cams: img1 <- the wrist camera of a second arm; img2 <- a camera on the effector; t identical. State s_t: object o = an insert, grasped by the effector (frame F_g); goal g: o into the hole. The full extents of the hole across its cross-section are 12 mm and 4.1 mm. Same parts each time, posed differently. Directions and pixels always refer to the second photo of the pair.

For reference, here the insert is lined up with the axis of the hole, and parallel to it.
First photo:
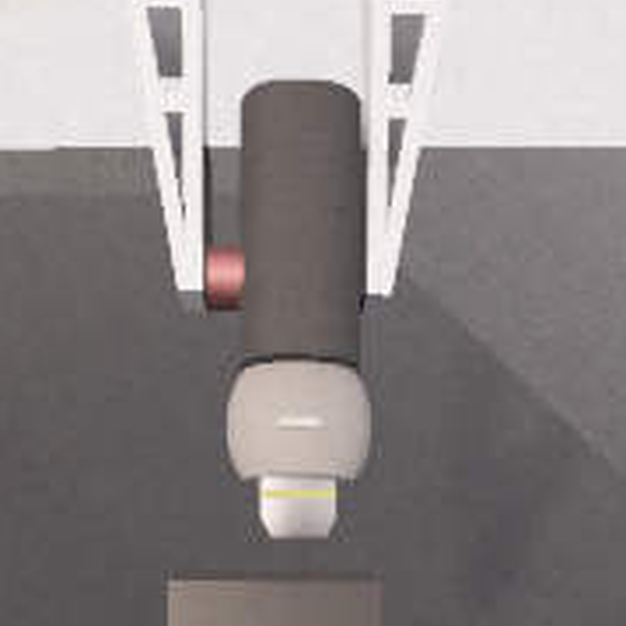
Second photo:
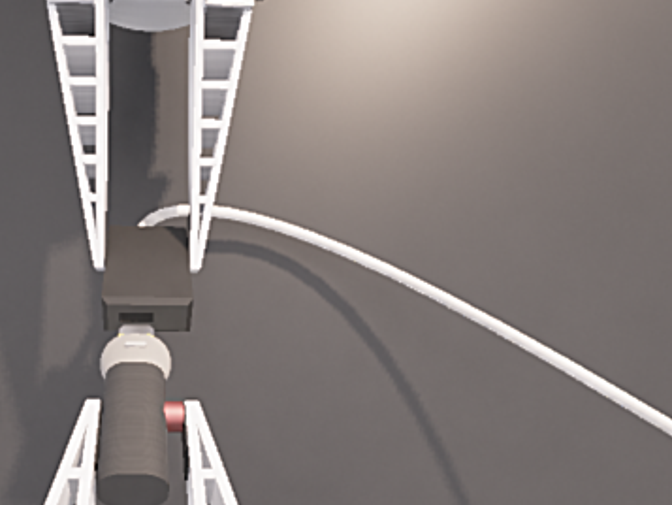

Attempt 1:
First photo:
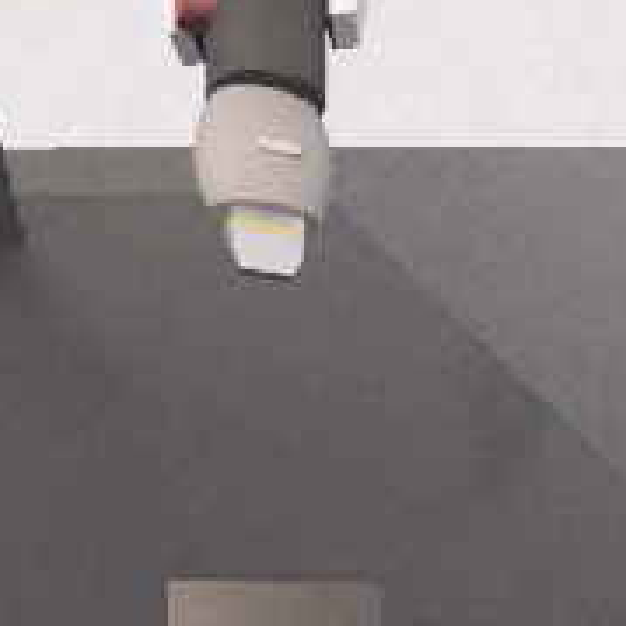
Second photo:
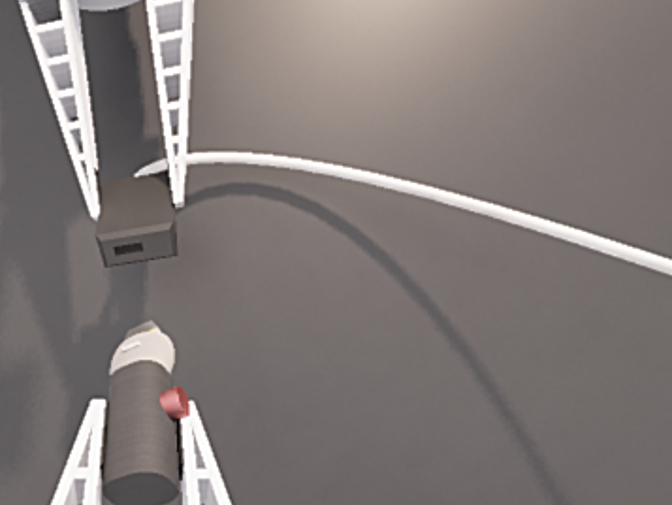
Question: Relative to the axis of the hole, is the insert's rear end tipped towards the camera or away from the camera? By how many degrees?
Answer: 0°
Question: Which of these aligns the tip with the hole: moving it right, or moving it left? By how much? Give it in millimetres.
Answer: left, 6.1 mm
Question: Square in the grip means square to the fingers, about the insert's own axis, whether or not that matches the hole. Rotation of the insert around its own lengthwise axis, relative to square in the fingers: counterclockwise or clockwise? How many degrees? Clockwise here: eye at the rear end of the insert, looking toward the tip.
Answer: counterclockwise, 30°
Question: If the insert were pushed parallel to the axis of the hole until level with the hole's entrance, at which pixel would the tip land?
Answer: (143, 254)

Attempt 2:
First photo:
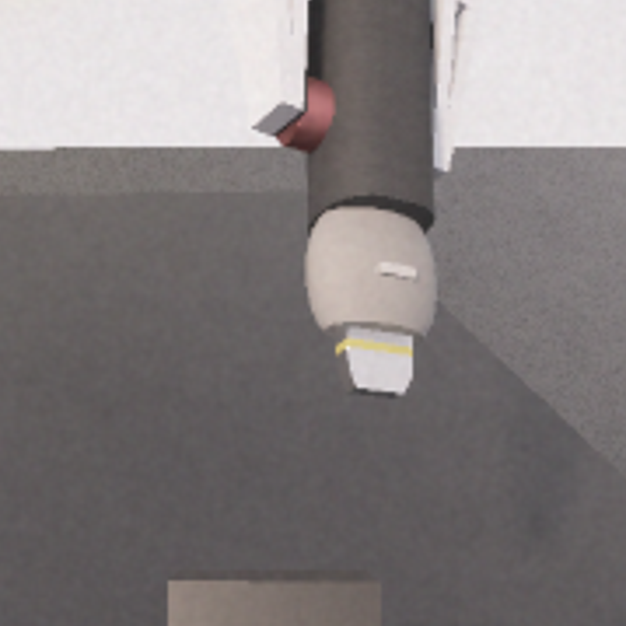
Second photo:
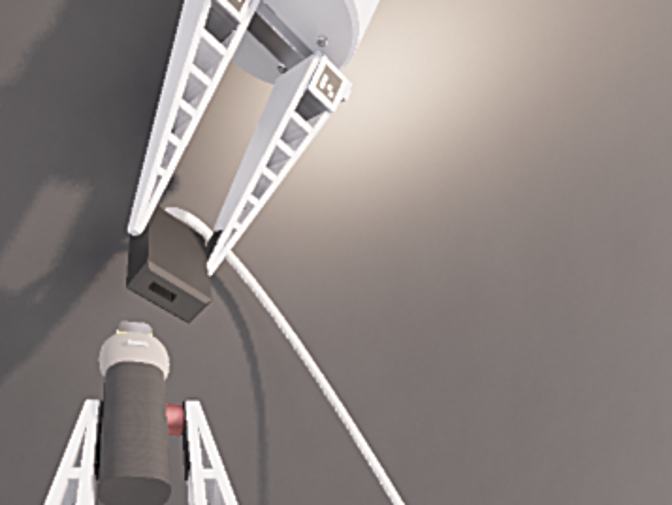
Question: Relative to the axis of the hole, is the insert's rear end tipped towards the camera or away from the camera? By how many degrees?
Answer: away, 1°
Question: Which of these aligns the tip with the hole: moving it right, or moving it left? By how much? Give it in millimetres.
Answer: right, 10.2 mm
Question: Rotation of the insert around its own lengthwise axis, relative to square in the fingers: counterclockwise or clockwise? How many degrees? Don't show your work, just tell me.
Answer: clockwise, 8°
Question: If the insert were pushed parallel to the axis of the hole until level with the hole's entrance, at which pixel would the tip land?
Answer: (136, 277)
